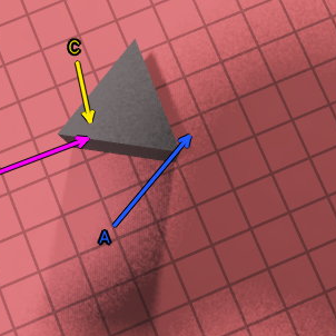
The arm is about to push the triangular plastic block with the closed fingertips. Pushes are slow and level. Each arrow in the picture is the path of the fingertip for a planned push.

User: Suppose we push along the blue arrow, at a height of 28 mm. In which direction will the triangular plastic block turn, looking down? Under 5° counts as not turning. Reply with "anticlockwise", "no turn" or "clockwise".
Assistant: anticlockwise
